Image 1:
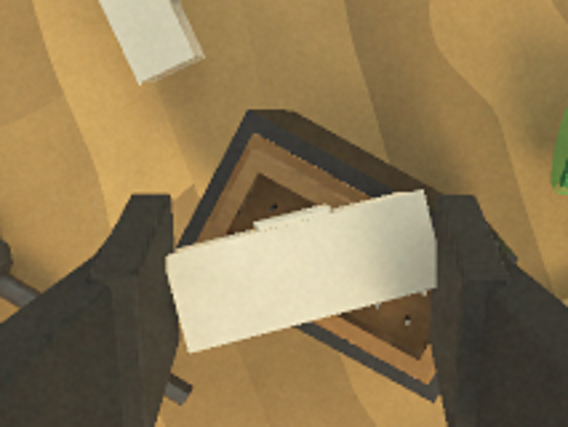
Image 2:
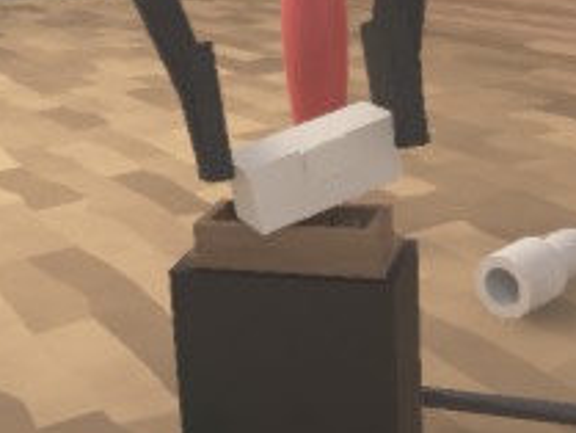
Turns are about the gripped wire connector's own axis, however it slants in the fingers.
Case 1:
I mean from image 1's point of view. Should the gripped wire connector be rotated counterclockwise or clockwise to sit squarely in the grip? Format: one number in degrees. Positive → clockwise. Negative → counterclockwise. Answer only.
14
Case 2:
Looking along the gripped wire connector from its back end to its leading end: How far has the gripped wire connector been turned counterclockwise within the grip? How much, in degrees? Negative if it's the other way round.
14
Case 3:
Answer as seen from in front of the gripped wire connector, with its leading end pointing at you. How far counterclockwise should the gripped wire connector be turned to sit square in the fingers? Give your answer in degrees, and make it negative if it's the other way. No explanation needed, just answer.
14
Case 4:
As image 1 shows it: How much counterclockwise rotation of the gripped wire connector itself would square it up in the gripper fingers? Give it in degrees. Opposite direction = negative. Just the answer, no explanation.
-14
